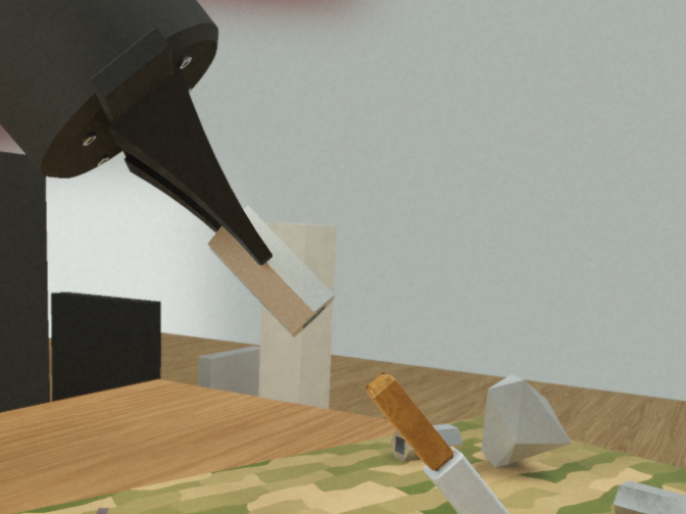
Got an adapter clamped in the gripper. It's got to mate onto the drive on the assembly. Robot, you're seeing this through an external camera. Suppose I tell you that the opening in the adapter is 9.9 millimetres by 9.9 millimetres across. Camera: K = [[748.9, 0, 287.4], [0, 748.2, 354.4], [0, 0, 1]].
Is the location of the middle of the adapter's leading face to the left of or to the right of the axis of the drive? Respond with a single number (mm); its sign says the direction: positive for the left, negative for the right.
+3
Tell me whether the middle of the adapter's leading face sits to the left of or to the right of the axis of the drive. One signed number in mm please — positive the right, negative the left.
-3
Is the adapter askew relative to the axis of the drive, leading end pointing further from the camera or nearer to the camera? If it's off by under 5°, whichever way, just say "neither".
nearer
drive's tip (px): [377, 381]
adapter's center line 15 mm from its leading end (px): [281, 283]
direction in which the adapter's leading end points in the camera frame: [0.69, 0.72, -0.07]
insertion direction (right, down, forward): [0.62, 0.75, 0.23]
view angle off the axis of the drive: 71°
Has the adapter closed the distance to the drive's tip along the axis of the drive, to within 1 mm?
no
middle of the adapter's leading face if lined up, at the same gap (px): [321, 312]
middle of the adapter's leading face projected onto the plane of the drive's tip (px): [369, 385]
